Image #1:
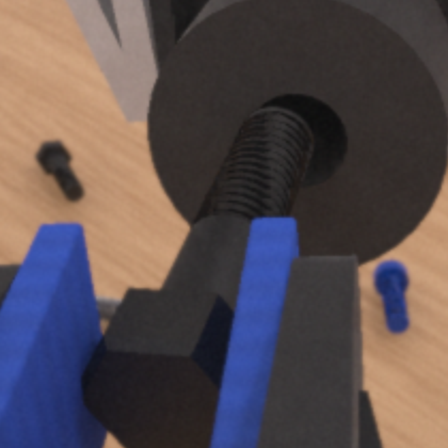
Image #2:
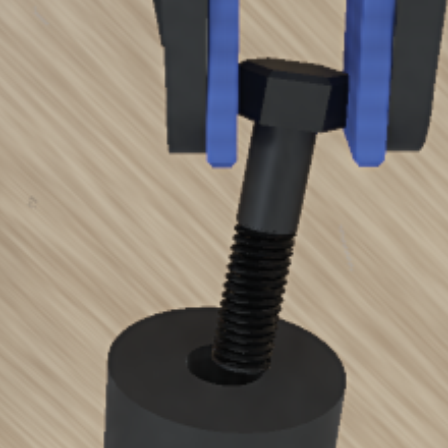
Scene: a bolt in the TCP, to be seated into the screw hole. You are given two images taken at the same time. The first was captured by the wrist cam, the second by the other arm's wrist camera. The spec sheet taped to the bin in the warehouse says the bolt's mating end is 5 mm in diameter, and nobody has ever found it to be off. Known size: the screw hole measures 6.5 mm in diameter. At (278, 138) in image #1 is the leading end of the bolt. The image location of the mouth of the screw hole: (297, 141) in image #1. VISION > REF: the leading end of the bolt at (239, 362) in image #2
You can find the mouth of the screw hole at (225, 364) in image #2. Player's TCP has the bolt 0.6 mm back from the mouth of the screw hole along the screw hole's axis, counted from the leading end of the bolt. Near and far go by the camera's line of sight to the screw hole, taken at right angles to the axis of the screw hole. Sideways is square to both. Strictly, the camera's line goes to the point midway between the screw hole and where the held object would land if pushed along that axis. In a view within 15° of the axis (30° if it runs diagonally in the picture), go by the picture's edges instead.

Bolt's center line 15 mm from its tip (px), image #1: (213, 285)
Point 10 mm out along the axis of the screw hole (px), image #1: (271, 209)
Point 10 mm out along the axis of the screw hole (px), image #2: (236, 256)
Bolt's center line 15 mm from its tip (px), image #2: (274, 185)
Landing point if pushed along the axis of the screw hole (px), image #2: (239, 368)
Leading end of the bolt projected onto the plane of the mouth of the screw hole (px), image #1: (279, 134)
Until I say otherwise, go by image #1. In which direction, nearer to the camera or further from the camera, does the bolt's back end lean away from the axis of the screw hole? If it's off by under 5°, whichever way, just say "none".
Further
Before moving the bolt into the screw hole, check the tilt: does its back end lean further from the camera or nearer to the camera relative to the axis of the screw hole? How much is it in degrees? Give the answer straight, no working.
10° further
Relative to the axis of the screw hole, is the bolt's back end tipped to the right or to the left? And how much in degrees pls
1° left
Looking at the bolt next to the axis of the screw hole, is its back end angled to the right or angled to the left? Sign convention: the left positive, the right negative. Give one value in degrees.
1
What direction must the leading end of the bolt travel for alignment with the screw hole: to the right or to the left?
Right
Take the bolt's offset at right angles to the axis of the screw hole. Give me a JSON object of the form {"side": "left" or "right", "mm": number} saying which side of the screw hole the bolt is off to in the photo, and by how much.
{"side": "left", "mm": 1.2}
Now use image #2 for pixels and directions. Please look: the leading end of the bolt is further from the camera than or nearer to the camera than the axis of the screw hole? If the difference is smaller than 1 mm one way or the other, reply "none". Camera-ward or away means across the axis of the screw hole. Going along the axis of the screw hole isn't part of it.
none
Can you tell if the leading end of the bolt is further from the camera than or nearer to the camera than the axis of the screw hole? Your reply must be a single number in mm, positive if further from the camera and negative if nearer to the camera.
-0.4
